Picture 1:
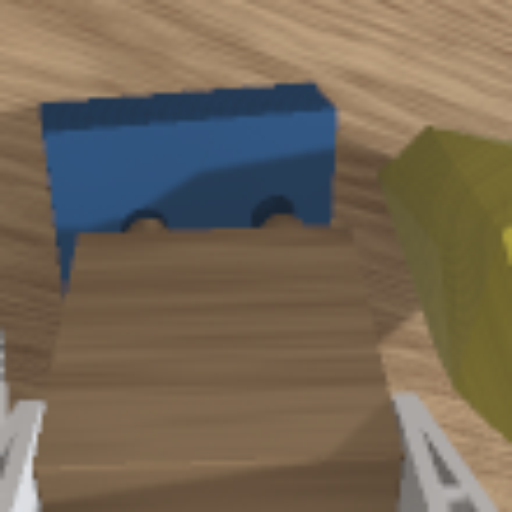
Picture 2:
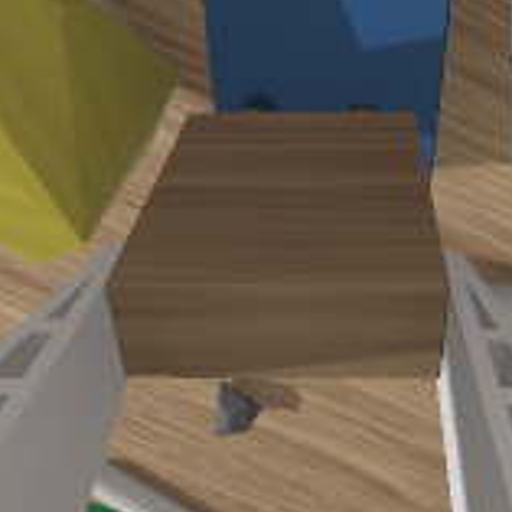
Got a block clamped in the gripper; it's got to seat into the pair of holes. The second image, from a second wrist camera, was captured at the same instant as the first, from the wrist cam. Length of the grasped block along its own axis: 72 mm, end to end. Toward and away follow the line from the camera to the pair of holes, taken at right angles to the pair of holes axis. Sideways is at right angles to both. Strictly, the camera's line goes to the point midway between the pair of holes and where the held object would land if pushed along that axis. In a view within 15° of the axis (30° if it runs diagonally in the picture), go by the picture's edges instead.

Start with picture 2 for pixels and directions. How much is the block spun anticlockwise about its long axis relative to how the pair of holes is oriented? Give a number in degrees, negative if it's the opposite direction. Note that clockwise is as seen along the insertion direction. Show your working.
Across its tip, its midline runs from (233, 125) to (378, 125)
Matched to the pair of holes, that would run from (233, 124) to (378, 127)
So it's rolled about 1° anticlockwise
So: 1
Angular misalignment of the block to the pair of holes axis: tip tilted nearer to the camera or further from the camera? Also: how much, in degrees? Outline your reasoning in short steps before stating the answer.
Tip at (306, 125)
50 mm back along its center line: (290, 247)
If it were straight, that would be at (236, 258)
The difference has a component of 30.4 px nearer to the camera
At about 4.54 px/mm, that's 30.4 / 4.54 = 6.7 mm
Its back end leans asin(6.7 / 50) = 8° that way, so its tip points further from the camera
So: Further, 8°
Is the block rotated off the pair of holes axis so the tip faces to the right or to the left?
Left
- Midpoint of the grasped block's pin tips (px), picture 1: (215, 235)
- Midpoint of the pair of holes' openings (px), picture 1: (210, 224)
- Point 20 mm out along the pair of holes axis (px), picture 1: (232, 272)
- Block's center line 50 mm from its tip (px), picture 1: (218, 405)
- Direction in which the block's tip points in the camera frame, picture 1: [-0.03, -0.64, 0.76]
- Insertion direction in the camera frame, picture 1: [-0.21, -0.58, 0.78]
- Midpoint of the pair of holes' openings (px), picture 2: (311, 115)
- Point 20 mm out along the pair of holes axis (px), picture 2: (289, 157)
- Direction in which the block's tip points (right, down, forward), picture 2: [0.01, -0.55, 0.84]
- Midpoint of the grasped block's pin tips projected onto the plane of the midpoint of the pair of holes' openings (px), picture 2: (311, 115)
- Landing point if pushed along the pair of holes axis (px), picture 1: (210, 223)
